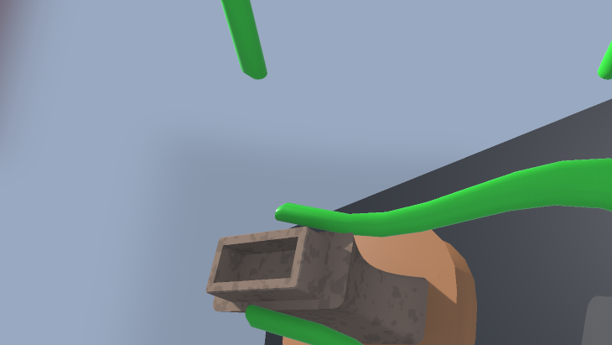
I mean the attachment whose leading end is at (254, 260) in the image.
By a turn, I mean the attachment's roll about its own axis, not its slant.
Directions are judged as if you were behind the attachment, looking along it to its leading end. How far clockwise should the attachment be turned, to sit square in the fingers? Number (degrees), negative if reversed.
-13
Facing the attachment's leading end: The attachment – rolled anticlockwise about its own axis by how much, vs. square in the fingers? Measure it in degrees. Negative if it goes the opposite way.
13
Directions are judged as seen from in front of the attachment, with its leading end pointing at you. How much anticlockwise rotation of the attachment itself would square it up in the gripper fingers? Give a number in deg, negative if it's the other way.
-13
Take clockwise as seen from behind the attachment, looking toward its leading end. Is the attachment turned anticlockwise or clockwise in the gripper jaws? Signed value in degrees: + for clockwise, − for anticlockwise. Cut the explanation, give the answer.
13
